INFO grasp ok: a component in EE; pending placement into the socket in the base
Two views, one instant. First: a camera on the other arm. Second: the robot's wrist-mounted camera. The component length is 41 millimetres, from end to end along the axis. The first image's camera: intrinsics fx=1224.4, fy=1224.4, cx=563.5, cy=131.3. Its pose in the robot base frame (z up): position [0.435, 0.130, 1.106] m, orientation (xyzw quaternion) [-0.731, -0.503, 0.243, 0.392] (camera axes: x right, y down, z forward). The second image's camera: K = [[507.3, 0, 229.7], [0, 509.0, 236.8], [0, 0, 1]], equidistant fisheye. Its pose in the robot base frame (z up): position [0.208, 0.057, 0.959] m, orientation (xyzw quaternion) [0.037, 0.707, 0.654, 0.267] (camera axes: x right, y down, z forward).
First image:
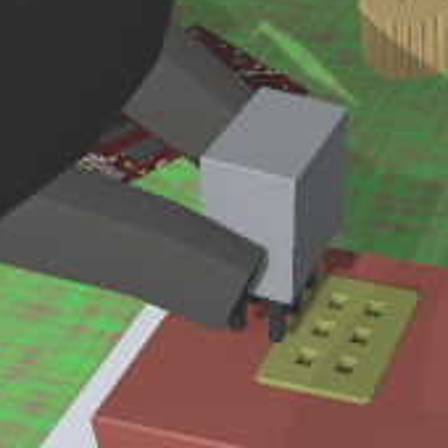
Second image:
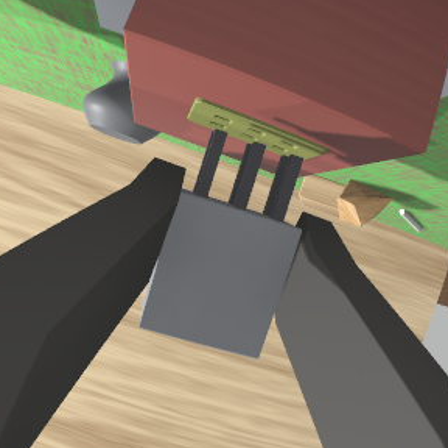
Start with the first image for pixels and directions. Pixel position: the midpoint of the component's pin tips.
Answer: x=274, y=305

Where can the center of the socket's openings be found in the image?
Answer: x=340, y=332

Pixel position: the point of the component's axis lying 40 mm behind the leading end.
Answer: x=277, y=137

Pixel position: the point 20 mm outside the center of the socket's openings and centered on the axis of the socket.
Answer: x=333, y=254

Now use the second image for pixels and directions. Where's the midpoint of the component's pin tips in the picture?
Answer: x=256, y=144

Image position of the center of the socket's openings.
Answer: x=252, y=134

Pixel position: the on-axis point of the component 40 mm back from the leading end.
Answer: x=198, y=325

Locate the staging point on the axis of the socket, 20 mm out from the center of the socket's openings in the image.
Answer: x=224, y=215

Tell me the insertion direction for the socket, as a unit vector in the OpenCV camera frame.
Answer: [0.33, -0.94, 0.00]

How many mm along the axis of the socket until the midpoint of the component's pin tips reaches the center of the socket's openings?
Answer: 4.4 mm

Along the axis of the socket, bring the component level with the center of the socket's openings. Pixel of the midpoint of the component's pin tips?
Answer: x=262, y=124

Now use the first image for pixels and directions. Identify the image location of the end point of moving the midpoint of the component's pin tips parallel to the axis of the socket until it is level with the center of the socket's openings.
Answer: x=276, y=321

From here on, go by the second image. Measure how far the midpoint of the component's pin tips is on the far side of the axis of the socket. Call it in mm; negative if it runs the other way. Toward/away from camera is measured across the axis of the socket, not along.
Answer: -13.1

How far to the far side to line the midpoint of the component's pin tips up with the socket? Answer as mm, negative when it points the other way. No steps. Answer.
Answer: 13.1

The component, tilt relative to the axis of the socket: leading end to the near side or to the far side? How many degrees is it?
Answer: Near side, 6°

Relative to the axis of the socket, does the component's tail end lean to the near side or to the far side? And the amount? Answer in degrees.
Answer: Far side, 6°

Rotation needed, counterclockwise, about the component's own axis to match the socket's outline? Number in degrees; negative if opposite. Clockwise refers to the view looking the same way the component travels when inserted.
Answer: -1
